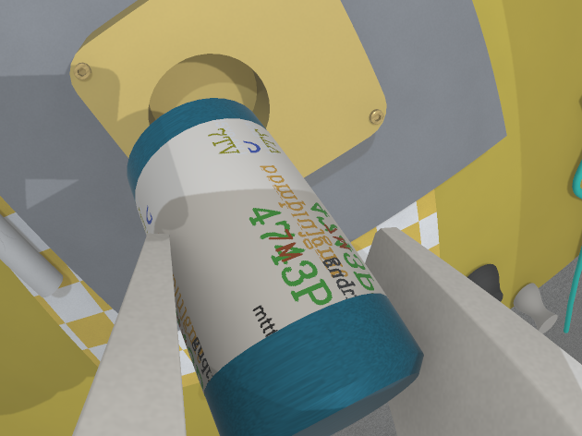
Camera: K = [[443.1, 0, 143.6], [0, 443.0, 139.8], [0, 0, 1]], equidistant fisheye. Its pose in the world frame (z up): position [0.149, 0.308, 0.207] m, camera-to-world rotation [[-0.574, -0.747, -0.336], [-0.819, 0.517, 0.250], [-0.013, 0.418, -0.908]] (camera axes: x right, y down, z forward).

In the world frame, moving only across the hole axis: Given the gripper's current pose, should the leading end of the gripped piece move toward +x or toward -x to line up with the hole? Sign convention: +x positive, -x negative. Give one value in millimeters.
-8

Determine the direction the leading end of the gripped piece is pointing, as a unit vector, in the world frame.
[0.34, 0.09, -0.94]

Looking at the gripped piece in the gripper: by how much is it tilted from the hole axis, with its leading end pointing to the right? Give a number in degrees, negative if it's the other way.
-11

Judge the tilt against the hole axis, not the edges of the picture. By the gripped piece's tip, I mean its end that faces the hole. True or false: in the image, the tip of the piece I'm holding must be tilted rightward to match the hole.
True

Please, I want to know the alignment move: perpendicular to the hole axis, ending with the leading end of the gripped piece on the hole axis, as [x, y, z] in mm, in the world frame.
[-7.8, -4.1, 0.0]

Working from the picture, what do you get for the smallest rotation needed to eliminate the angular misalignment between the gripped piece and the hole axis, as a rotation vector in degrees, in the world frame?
[-5, 20, 0]

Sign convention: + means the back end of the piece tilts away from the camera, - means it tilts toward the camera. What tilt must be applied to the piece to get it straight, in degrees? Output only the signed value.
-17

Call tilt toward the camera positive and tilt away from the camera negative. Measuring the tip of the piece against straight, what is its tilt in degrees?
+17°

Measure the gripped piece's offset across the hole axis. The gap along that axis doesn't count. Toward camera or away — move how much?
6 mm away from the camera.

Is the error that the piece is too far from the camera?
No
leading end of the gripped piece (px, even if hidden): (194, 154)
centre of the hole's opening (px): (209, 113)
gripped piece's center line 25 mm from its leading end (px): (241, 240)
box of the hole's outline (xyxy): [148, 53, 269, 168]
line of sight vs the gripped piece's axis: 45°
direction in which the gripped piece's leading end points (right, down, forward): [-0.26, -0.60, 0.76]
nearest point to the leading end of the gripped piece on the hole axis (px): (228, 170)
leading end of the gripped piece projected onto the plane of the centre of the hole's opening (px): (183, 100)
